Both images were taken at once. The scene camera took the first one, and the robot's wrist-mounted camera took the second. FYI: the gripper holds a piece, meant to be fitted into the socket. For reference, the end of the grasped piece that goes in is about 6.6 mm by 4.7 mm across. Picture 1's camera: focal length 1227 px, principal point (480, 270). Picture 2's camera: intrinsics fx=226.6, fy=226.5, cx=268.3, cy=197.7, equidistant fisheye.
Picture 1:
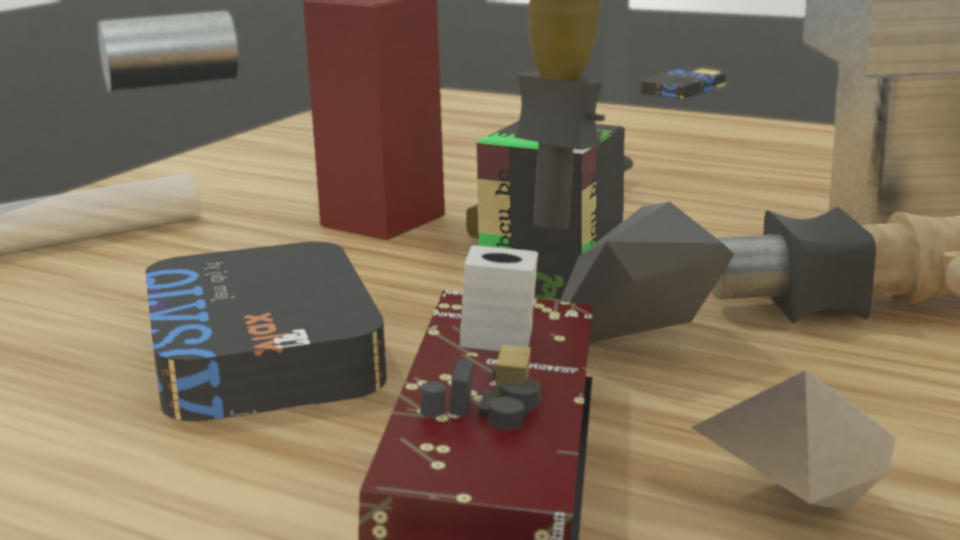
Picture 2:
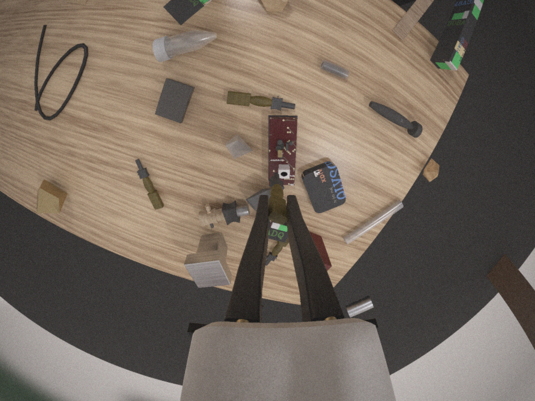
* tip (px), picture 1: (551, 225)
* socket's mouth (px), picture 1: (501, 258)
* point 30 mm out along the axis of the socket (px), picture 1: (513, 91)
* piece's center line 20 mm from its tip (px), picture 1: (558, 110)
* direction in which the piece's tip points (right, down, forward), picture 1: [-0.04, 0.95, 0.30]
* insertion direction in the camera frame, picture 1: [-0.06, 0.93, 0.35]
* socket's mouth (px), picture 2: (284, 174)
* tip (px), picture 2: (276, 174)
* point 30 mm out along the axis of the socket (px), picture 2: (284, 186)
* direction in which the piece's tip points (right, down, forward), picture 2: [0.01, -0.55, 0.84]
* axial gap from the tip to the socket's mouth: 7.9 mm
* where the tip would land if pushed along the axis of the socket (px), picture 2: (276, 171)
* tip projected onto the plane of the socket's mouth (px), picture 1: (547, 268)

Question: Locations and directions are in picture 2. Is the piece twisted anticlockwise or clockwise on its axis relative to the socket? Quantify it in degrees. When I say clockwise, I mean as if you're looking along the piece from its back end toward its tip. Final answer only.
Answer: 30° clockwise

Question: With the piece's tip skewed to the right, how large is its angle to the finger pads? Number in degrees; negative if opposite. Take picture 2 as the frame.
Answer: 1

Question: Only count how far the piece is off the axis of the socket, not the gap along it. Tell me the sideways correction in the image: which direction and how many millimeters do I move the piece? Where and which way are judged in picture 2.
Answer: Right, 8.2 mm

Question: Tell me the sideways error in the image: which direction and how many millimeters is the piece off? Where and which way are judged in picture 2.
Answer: Left, 8.2 mm

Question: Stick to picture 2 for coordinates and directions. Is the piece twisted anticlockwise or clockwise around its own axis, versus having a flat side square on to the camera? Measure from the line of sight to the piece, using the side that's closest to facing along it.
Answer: clockwise

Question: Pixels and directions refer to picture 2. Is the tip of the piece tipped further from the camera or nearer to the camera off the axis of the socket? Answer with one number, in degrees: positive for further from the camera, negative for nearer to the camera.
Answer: -3

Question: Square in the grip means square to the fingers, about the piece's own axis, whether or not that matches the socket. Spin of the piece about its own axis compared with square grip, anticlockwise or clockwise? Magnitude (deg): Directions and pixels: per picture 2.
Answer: 30° clockwise

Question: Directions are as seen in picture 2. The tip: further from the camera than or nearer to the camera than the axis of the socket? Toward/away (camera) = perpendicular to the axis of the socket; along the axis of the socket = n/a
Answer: nearer

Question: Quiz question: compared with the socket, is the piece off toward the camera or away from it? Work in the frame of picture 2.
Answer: Toward it

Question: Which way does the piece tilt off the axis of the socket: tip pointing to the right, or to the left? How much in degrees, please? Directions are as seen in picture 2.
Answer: 1° left
